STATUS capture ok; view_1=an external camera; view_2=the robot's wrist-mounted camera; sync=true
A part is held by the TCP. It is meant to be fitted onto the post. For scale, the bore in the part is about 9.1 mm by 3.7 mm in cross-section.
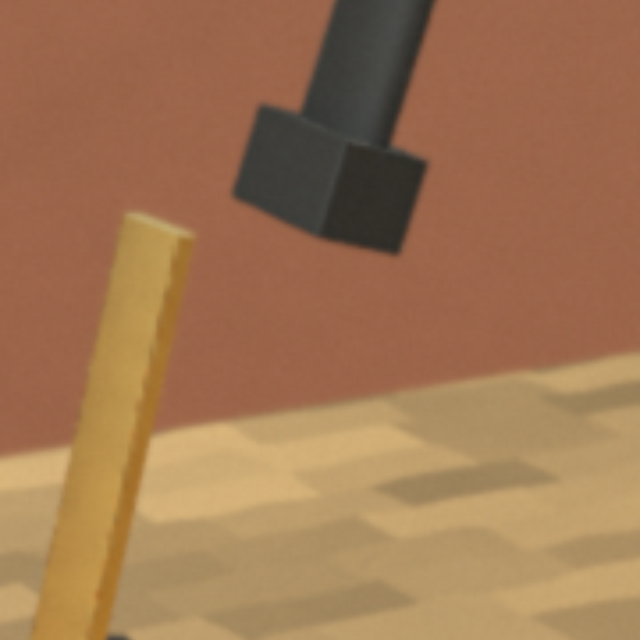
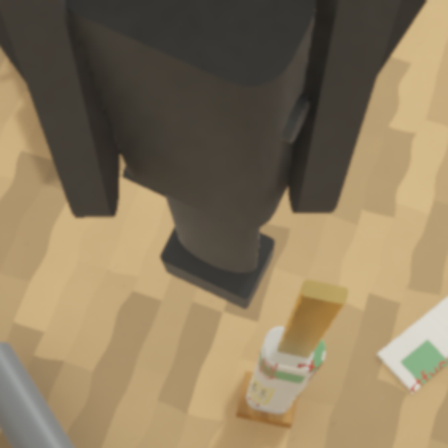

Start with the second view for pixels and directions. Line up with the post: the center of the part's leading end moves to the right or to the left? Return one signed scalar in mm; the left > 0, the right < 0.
-21
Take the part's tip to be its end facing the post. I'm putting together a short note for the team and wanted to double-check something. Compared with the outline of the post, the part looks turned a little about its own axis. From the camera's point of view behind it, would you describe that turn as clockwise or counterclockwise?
Clockwise
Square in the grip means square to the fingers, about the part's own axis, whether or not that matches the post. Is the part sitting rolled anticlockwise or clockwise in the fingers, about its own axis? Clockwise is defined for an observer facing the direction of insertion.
Clockwise
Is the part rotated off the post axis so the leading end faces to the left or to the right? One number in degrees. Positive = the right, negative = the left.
0.9
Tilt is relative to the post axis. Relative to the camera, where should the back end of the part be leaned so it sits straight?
Away from the camera
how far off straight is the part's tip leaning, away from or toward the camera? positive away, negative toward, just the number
+5.9°
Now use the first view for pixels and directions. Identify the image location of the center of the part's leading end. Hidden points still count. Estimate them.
(314, 226)
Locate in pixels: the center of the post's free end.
(159, 224)
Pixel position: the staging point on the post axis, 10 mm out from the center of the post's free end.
(178, 136)
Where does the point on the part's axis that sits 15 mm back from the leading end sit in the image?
(356, 91)
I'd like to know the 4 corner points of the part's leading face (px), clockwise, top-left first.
(226, 195), (311, 214), (403, 258), (317, 239)
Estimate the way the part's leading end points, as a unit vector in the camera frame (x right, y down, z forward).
[-0.30, 0.95, 0.03]
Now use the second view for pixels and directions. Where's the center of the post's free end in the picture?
(324, 291)
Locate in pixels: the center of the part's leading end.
(219, 263)
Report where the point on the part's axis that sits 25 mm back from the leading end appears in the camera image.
(214, 226)
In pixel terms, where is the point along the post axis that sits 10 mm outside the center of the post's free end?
(333, 276)
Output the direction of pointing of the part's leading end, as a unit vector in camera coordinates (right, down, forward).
[0.05, 0.07, 1.00]
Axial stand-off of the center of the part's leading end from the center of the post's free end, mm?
6 mm
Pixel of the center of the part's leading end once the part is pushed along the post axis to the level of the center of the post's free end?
(218, 272)
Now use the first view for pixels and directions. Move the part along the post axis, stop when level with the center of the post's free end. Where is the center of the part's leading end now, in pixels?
(302, 279)
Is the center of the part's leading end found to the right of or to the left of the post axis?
Right
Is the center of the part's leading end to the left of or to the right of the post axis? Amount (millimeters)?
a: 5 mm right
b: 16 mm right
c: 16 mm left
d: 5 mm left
b
